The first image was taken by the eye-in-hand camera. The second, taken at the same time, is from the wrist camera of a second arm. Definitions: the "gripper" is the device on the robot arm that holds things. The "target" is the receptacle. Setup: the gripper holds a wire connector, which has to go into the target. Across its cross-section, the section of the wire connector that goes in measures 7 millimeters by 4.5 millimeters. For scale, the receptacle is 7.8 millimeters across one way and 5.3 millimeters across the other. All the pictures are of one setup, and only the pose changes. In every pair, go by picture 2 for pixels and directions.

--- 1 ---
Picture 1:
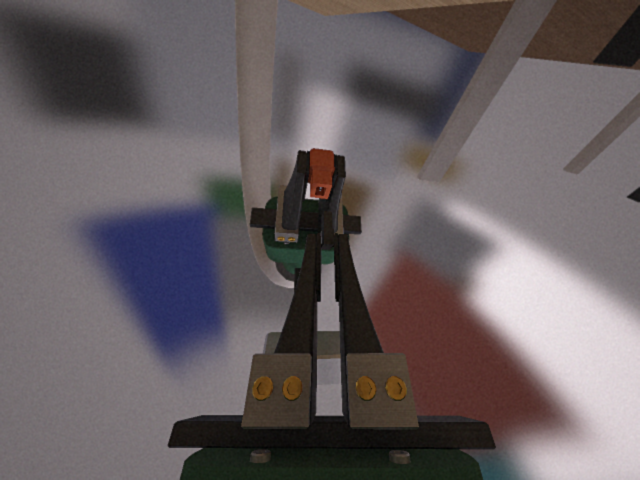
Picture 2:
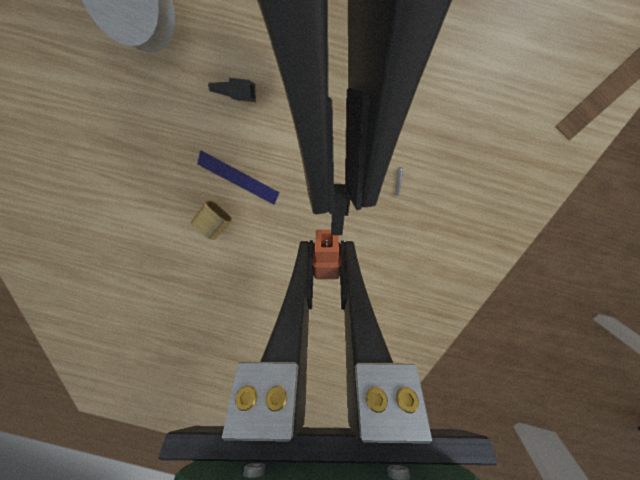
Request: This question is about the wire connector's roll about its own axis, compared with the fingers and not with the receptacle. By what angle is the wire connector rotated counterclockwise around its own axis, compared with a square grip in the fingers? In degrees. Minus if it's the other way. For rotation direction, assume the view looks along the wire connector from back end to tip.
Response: -14
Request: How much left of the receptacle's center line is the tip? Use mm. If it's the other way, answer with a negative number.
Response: -4
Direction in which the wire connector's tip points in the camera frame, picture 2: [0.01, 0.57, 0.82]

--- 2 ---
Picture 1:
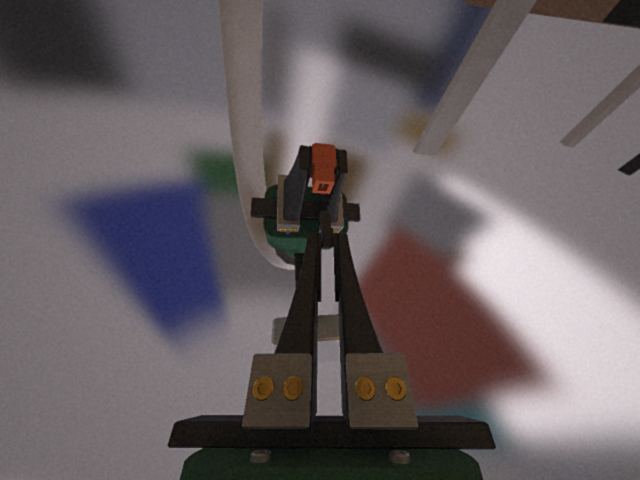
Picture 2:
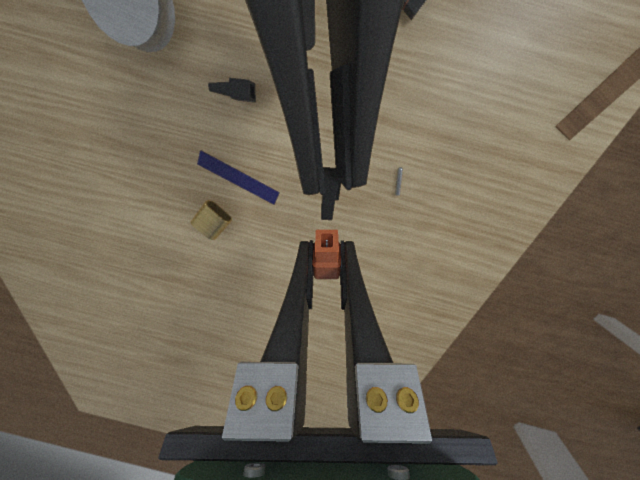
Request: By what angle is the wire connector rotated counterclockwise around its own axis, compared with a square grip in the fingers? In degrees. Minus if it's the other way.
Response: -12
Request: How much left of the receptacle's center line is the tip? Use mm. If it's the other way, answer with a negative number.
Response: 0
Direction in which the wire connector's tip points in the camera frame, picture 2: [-0.05, 0.52, 0.85]

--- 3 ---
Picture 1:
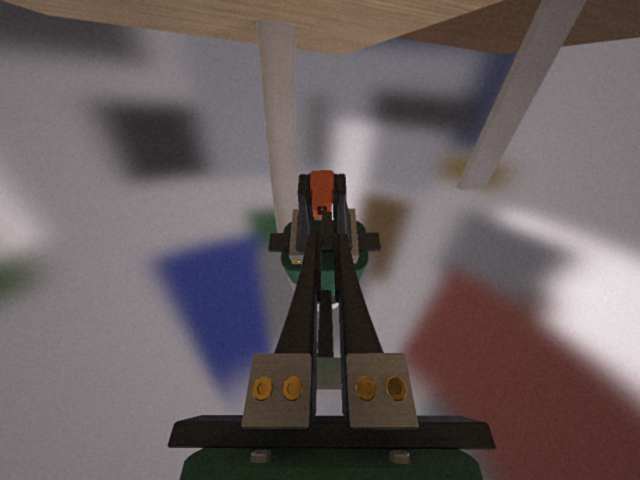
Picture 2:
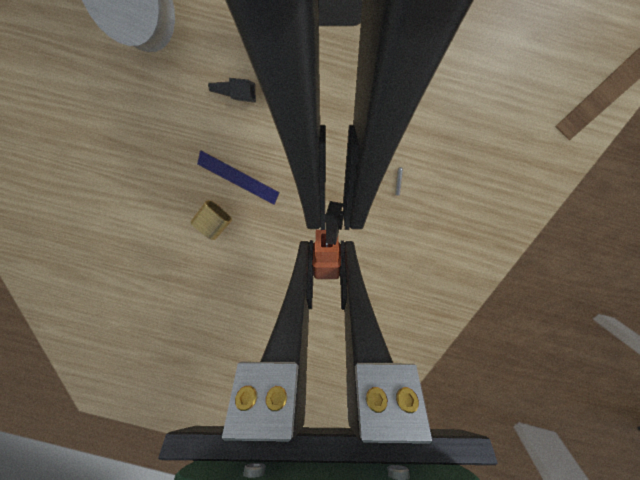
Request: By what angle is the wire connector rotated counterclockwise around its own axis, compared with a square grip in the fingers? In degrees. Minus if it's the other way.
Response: -13
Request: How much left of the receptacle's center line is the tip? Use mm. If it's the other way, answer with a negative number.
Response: -2
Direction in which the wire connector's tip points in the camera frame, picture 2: [0.01, 0.50, 0.87]
